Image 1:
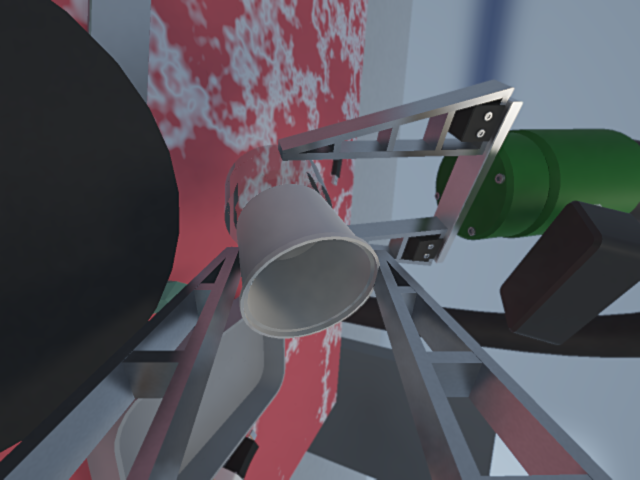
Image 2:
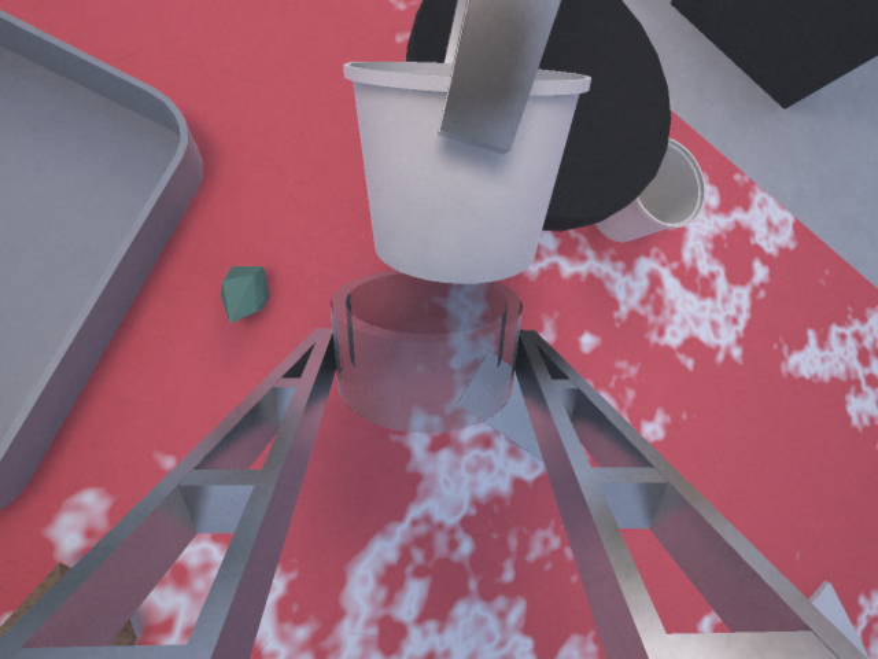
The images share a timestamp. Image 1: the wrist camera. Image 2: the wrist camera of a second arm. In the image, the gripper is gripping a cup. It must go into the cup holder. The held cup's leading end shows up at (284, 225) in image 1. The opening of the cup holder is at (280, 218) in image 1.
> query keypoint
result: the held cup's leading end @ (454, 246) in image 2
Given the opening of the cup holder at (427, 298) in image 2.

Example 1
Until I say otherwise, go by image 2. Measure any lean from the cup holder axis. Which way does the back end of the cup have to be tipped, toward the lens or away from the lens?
Away from the lens
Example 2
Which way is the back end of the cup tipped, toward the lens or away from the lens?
Toward the lens
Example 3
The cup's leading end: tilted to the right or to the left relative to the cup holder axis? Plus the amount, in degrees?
Left, 1°
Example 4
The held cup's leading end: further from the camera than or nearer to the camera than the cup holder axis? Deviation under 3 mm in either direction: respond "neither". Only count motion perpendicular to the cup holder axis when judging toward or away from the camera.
neither
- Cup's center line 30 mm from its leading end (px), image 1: (307, 277)
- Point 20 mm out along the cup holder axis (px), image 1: (286, 247)
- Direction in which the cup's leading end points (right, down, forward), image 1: [-0.34, -0.63, 0.70]
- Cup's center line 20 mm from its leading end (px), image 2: (460, 160)
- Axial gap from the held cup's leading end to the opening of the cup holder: 13.7 mm
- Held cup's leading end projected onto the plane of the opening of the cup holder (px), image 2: (452, 298)
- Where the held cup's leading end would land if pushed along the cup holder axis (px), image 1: (280, 206)
